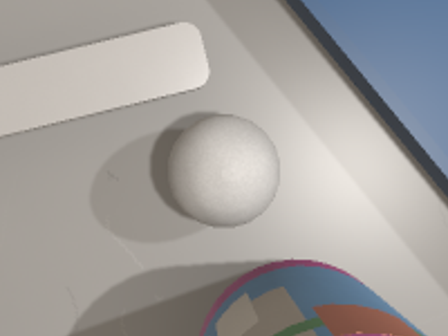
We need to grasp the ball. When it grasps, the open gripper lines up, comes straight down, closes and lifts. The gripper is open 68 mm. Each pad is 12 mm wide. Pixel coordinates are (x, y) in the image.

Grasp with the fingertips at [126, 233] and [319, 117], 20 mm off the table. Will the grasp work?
Yes.
